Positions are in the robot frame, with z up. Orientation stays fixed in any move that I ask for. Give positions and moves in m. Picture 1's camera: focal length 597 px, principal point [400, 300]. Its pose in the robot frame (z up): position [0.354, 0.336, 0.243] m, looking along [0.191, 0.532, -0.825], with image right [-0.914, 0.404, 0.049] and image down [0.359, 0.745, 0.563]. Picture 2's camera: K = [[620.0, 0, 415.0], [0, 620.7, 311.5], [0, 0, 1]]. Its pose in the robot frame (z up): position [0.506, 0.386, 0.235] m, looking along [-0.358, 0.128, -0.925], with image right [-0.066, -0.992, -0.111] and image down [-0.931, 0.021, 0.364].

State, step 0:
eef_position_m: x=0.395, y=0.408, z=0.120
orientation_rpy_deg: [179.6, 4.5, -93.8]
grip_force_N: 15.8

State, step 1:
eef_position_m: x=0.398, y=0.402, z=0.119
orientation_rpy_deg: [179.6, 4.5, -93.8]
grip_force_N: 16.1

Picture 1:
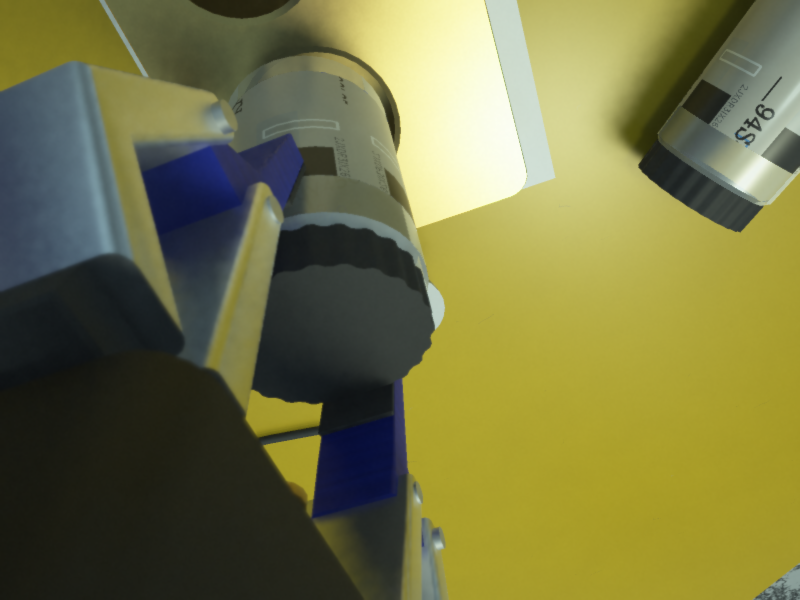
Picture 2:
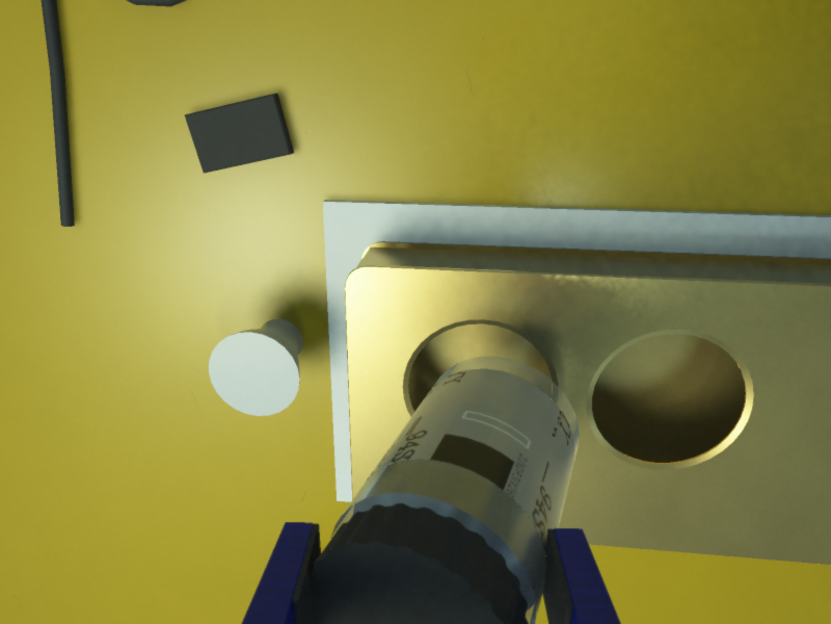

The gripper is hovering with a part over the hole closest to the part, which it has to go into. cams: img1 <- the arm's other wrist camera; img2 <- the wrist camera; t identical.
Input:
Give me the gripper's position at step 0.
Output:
x=0.395, y=0.408, z=0.120
